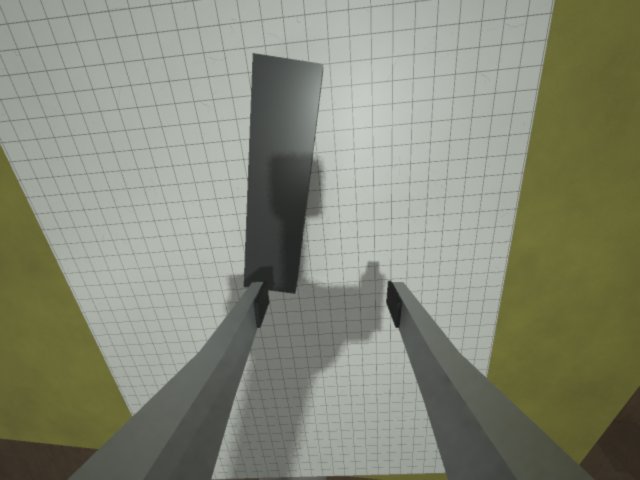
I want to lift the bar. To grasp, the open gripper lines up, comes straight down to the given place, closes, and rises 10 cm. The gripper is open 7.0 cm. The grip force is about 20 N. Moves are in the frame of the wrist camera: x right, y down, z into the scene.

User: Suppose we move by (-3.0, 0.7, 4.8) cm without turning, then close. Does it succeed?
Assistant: Yes.

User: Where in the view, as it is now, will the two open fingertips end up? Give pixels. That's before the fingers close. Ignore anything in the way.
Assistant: (242, 288) and (332, 288)

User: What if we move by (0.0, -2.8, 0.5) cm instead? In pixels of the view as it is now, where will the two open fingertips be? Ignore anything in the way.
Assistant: (270, 244) and (384, 244)

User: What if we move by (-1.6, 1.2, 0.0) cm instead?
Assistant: (241, 311) and (358, 311)

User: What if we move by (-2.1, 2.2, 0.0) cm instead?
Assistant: (232, 328) and (350, 328)

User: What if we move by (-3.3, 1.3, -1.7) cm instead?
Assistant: (199, 323) and (331, 323)

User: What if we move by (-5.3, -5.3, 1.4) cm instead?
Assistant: (191, 205) and (299, 204)

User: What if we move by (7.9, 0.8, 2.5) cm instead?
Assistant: (390, 295) and (493, 295)

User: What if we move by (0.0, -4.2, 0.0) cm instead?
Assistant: (268, 221) and (386, 220)
